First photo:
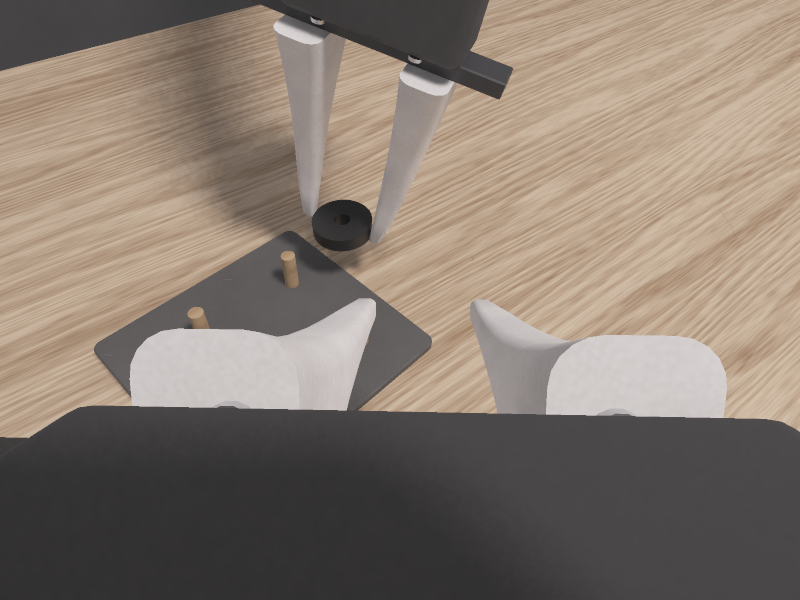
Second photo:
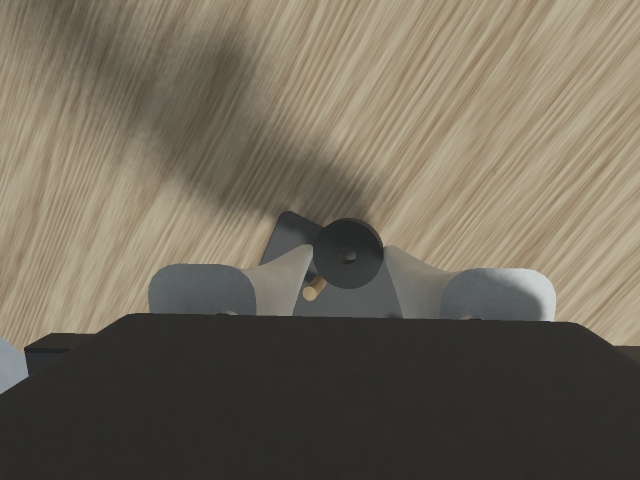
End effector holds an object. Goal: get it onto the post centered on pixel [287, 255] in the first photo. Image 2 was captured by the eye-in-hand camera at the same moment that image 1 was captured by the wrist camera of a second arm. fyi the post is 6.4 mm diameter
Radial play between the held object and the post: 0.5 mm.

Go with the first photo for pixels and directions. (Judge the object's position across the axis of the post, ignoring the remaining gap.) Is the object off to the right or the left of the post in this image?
The right
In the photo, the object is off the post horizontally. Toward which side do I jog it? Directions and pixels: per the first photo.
The left side
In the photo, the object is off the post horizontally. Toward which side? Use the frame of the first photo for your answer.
The right side
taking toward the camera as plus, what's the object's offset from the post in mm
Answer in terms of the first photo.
-8.9 mm
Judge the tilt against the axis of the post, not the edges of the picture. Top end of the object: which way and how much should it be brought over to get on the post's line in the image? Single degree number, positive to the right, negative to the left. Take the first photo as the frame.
2°
